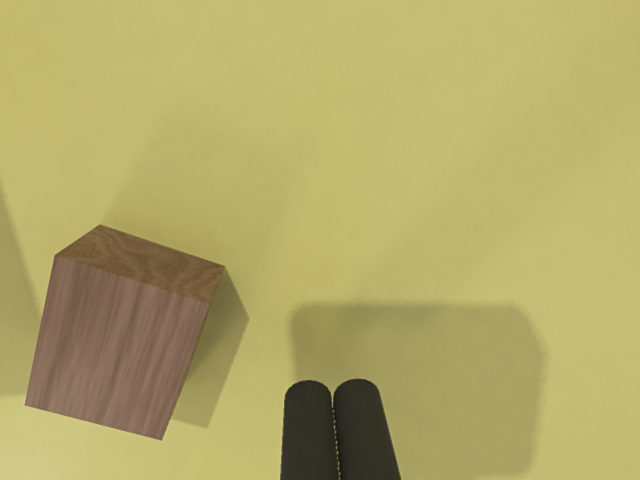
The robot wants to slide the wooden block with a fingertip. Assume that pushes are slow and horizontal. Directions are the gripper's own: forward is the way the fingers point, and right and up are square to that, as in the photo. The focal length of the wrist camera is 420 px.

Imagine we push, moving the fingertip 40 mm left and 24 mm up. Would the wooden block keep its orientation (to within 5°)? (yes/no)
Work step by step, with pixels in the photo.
The push goes from (332, 400) to (117, 300).
In the photo, it goes mostly left.
The center of mass is at (130, 331). Projected to the push's height, it's at (124, 340).
The push's line passes above the center of mass.
Pushing left, above the center of mass, turns it counterclockwise.
Answer: no
